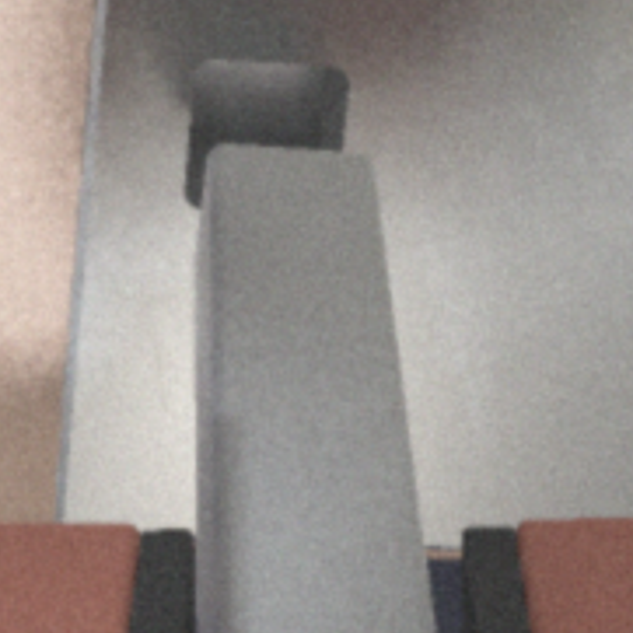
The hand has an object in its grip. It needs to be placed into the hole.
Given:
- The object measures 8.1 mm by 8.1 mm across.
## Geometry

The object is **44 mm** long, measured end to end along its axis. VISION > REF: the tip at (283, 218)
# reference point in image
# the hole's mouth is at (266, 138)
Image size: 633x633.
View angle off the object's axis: 37°
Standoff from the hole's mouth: 12 mm
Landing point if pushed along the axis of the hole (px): (266, 138)

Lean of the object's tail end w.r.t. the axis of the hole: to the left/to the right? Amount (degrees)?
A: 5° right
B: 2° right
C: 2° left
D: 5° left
D

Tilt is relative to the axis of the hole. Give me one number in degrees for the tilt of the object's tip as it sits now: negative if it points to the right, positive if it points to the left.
-5°

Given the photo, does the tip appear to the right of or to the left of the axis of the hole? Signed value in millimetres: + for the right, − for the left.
0

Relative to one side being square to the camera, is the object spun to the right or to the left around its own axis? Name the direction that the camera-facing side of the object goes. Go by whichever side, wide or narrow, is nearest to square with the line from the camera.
Right

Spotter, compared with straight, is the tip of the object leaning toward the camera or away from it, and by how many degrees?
Toward the camera, 15°
